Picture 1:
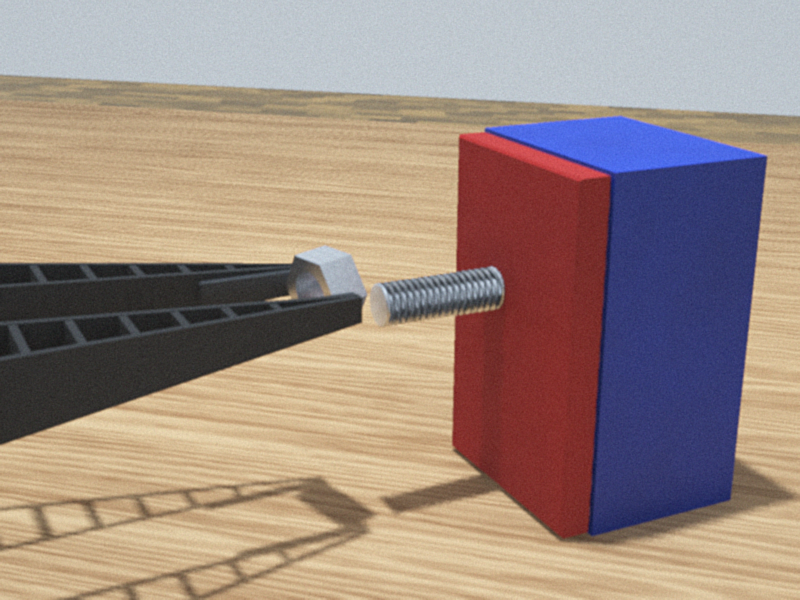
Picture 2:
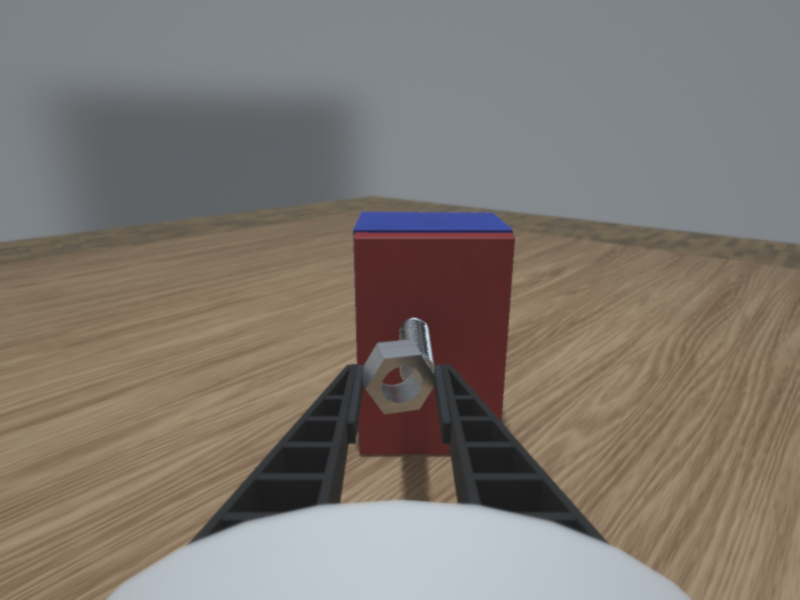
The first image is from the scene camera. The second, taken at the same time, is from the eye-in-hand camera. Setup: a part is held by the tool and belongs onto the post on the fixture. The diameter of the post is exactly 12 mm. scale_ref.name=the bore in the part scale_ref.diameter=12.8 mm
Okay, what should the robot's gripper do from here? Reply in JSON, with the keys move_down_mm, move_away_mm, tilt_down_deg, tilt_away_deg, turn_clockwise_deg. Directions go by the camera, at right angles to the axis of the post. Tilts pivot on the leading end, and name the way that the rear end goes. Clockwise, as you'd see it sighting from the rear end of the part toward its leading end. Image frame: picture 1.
{"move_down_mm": 6.8, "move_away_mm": -5.4, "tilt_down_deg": -9, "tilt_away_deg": 11, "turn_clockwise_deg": 0}
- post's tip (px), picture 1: (378, 305)
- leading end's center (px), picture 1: (342, 284)
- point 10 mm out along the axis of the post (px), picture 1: (342, 310)
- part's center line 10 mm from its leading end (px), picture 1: (310, 295)
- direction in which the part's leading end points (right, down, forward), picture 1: [0.77, -0.28, 0.58]
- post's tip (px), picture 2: (417, 370)
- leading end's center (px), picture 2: (394, 367)
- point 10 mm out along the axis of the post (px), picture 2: (418, 384)
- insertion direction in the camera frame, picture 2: [0.00, -0.31, 0.95]
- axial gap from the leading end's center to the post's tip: 7 mm
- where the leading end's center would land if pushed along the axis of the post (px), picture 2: (394, 358)
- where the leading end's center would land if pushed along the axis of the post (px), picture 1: (366, 281)
